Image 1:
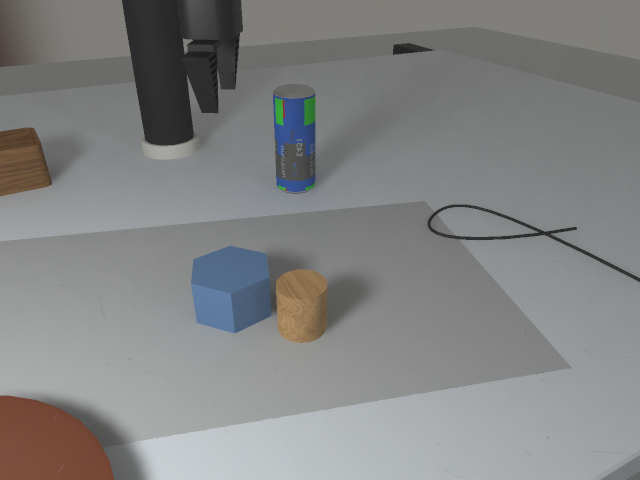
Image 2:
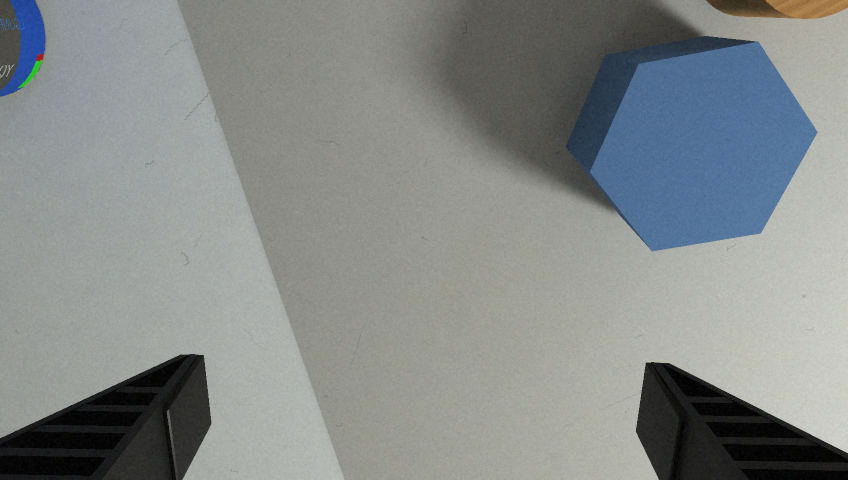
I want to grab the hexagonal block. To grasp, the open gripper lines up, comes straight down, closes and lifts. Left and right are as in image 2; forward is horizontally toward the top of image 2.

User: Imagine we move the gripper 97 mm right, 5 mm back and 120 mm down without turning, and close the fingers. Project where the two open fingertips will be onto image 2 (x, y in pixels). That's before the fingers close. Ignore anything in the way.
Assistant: [598, 213] and [815, 217]

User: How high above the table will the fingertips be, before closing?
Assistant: 47 mm

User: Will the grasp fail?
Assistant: Yes

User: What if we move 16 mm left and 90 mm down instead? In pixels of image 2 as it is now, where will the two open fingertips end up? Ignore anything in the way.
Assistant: [249, 225] and [496, 229]

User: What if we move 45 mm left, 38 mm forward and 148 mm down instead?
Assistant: [203, 78] and [407, 81]

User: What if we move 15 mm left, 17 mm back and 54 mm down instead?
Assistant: [224, 331] and [513, 336]

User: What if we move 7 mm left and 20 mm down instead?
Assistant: [204, 335] and [575, 342]

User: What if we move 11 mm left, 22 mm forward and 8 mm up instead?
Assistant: [100, 296] and [598, 305]

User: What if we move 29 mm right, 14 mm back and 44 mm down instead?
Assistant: [392, 340] and [700, 345]
